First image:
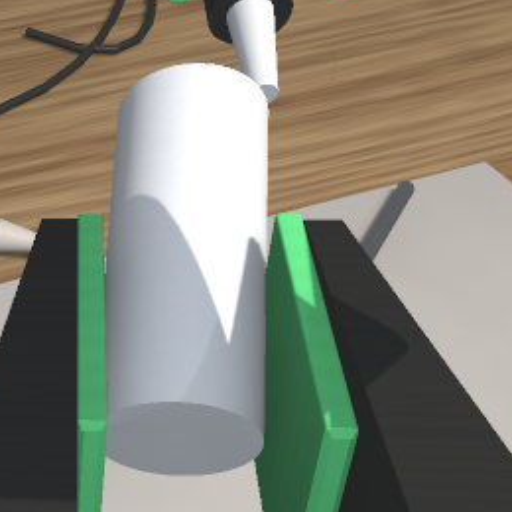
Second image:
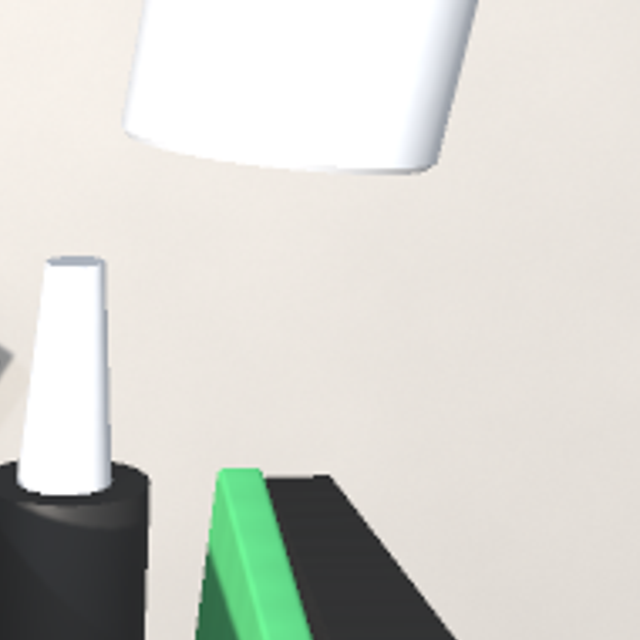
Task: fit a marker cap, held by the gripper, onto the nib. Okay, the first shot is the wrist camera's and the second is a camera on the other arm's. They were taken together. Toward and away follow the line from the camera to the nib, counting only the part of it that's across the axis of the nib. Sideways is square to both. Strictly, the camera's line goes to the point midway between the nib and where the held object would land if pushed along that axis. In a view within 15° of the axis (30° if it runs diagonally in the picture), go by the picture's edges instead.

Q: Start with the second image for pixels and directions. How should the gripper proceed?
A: Tilt the marker cap's tail end 7° to the left and 2° toward the viewer, pivoting on its leading end. Shift the marker cap 7 mm to the left and 2 mm away from the viewer. Then slide it straight on.
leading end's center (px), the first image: (191, 112)
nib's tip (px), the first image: (263, 94)
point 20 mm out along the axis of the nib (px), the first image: (295, 289)
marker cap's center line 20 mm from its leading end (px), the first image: (182, 320)
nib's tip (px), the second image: (75, 261)
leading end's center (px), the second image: (274, 150)
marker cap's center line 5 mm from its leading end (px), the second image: (304, 12)
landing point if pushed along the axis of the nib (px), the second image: (263, 272)
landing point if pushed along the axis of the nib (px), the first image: (186, 69)
